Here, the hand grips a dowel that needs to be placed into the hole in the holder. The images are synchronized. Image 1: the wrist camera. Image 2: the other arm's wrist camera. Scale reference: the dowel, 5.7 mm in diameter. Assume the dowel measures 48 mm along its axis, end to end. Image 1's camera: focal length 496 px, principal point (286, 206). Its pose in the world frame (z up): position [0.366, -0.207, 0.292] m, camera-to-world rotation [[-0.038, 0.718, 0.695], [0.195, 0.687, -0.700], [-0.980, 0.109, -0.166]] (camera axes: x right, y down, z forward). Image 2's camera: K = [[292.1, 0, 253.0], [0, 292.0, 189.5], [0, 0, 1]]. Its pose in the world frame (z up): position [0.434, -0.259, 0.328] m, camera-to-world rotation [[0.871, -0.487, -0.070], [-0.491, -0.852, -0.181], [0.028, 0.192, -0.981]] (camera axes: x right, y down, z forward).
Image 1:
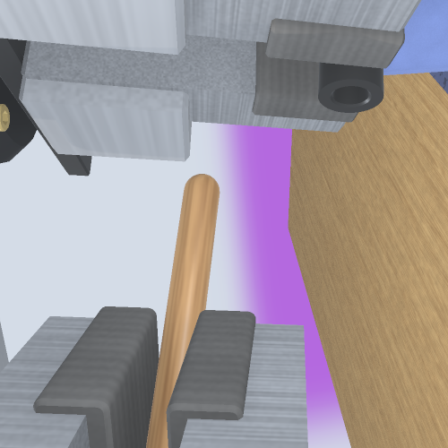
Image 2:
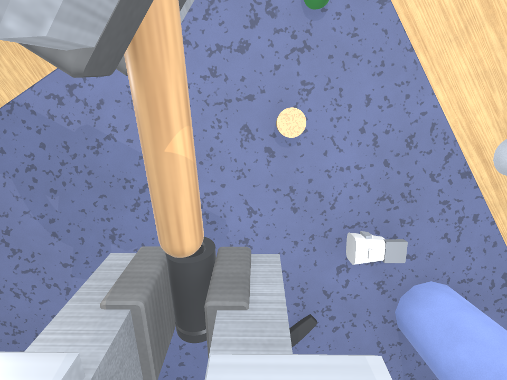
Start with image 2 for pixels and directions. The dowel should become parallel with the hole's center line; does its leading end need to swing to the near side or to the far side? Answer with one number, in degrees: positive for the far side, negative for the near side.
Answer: -1
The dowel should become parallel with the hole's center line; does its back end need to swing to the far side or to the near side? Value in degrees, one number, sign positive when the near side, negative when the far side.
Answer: -1
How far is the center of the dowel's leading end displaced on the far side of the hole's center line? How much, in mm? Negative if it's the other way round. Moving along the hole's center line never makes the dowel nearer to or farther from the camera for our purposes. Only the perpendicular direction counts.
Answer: -23
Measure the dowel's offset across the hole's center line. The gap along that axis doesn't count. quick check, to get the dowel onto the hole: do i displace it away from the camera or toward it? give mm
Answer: away from the camera, 23 mm
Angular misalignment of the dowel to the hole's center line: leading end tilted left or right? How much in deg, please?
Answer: Right, 1 degree
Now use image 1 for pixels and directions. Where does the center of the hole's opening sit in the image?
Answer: (350, 97)
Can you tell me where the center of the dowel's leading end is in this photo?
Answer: (204, 175)
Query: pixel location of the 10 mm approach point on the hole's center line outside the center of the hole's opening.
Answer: (350, 151)
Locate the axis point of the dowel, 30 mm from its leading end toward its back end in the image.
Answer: (178, 370)
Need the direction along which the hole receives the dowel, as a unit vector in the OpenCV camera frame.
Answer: [0.05, -0.95, 0.30]
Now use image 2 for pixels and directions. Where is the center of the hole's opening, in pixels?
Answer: (190, 248)
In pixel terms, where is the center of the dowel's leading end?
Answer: (184, 253)
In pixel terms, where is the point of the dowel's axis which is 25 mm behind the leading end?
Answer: (152, 40)
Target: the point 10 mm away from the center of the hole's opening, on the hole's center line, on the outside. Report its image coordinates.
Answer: (186, 208)
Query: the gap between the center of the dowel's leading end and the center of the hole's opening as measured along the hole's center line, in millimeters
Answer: 15 mm
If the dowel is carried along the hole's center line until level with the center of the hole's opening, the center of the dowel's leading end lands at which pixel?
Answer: (193, 334)
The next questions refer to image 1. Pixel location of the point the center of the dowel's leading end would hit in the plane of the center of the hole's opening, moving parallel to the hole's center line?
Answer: (212, 95)
